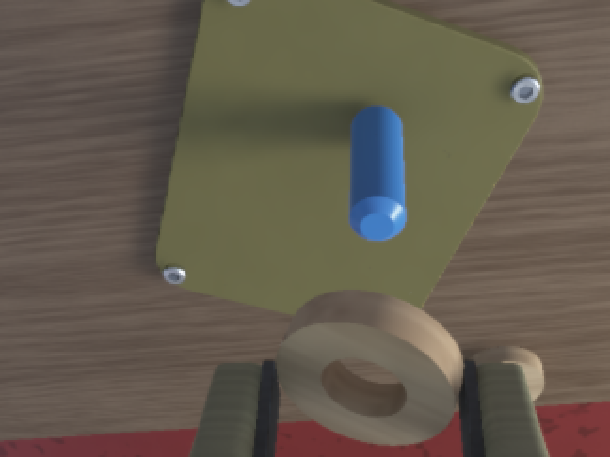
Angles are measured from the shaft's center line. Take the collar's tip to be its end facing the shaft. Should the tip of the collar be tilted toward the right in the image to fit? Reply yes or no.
no
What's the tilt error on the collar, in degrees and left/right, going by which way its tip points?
16° right
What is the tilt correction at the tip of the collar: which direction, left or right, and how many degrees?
Left, 16°
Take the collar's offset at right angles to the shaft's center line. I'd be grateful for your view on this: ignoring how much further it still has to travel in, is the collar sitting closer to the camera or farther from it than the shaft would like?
closer
